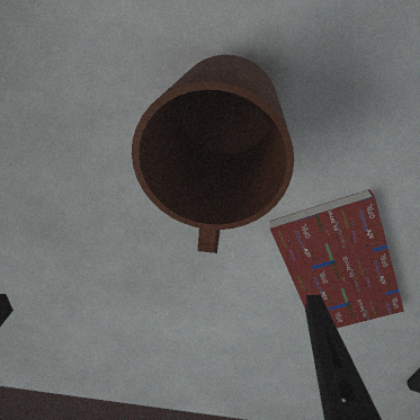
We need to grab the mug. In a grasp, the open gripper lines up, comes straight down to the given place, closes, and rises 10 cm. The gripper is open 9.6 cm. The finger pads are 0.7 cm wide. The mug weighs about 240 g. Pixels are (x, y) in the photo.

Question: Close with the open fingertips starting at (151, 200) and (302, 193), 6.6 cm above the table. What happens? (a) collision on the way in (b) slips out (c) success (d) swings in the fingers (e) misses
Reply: c
